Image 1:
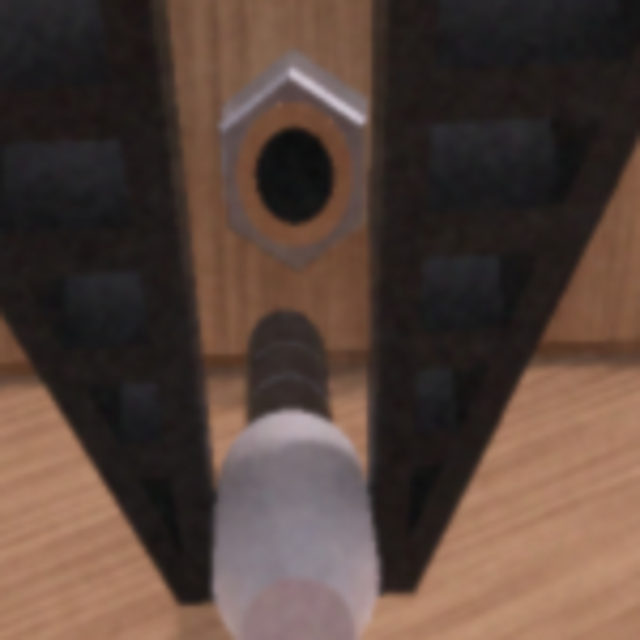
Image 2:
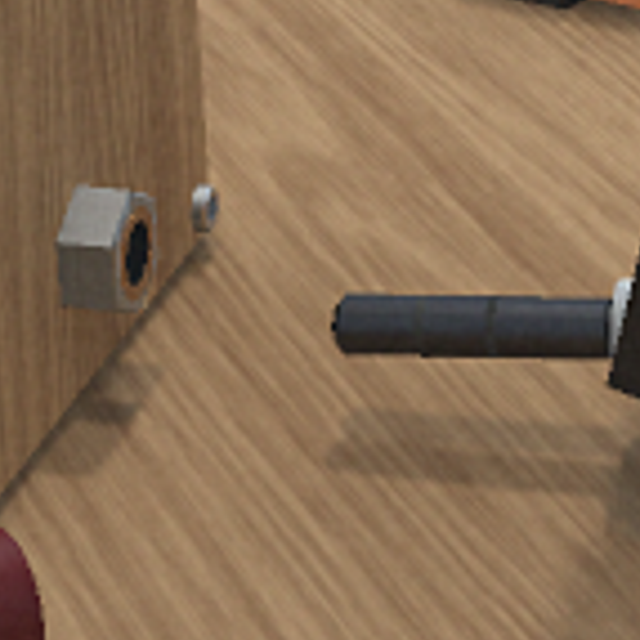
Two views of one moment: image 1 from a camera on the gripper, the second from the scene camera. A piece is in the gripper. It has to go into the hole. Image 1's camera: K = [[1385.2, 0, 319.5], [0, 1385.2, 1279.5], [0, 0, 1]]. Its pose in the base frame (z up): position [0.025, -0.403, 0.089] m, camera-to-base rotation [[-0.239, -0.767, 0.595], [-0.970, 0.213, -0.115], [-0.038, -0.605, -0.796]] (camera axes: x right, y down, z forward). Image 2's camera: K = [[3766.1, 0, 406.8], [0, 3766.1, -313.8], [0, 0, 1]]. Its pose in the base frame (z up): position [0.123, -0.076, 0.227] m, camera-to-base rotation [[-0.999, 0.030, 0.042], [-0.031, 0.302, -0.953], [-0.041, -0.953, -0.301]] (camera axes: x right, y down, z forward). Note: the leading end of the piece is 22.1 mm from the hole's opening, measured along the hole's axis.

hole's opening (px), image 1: (294, 176)
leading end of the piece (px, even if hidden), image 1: (285, 352)
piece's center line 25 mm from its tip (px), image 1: (290, 467)
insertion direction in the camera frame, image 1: [0.02, -0.80, 0.60]
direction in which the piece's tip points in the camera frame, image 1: [-0.03, -0.75, 0.66]
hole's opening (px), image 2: (137, 253)
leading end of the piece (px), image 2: (338, 324)
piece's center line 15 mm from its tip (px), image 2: (477, 326)
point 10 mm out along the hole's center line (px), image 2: (226, 262)
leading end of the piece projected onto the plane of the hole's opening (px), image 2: (139, 303)
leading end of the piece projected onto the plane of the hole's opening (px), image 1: (294, 256)
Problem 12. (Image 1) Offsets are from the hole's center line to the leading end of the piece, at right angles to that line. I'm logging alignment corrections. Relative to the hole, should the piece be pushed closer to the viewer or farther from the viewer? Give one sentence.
It should be pushed closer to the viewer.
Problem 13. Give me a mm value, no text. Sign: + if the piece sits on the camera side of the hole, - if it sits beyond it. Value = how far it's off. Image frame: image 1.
-6
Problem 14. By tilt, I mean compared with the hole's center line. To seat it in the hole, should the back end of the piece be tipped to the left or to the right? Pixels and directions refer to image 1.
left
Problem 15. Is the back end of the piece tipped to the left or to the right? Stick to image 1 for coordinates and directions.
right
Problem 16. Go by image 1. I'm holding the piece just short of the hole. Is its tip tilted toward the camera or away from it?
Away from the camera.
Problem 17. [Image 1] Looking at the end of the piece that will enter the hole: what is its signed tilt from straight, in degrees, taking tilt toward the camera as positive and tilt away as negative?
-4°
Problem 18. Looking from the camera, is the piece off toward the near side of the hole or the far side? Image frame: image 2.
Far side
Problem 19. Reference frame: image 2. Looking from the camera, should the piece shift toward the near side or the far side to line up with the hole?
Near side
